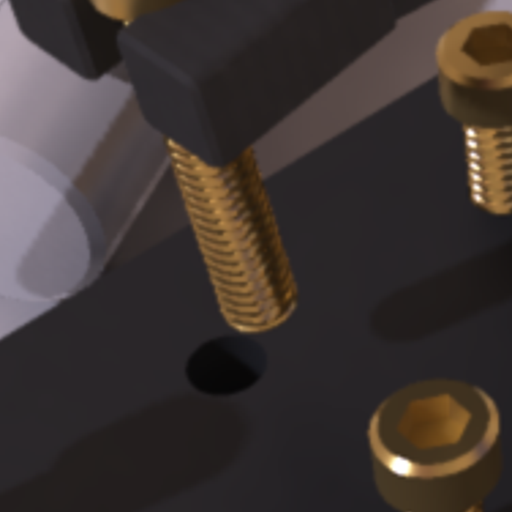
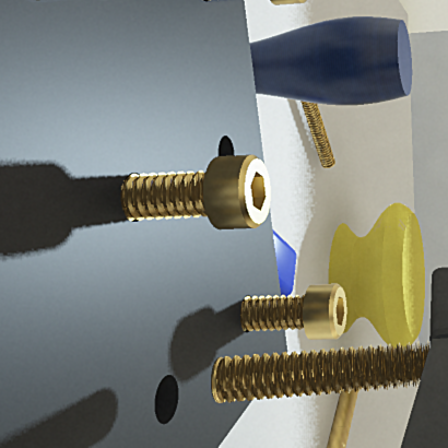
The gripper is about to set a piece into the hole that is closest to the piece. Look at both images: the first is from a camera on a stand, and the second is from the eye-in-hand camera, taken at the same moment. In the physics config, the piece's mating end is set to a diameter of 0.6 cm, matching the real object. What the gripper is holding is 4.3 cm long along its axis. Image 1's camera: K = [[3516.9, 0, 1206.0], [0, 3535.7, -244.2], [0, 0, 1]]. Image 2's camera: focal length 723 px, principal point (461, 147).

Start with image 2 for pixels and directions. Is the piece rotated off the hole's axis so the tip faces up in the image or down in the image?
down
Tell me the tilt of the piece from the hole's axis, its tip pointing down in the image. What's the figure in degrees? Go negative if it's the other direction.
3
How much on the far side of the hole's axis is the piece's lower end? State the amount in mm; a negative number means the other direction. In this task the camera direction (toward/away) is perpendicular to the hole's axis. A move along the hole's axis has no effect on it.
-3.3
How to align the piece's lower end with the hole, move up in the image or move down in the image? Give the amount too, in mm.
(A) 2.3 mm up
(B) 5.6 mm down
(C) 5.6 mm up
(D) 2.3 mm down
D
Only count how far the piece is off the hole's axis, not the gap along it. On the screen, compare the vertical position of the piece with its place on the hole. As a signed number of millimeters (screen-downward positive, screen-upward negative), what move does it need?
+2.3 mm
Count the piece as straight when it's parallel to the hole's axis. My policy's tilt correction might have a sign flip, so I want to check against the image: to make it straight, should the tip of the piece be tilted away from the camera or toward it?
The tip should be tilted away from the camera.
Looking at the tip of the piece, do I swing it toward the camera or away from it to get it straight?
Away
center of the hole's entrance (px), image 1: (226, 365)
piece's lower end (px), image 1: (261, 304)
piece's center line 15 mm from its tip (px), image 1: (220, 181)
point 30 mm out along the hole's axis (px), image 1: (182, 93)
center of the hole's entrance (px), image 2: (166, 399)
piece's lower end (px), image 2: (217, 380)
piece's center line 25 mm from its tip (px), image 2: (408, 365)
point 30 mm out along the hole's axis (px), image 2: (384, 395)
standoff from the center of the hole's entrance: 8.5 mm
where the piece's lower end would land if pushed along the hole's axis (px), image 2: (156, 381)
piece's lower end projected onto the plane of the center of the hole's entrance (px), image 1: (272, 377)
